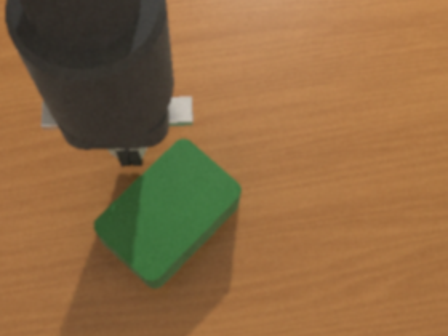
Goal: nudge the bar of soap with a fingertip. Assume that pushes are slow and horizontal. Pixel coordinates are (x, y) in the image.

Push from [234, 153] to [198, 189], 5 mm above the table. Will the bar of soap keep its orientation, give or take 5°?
Yes.
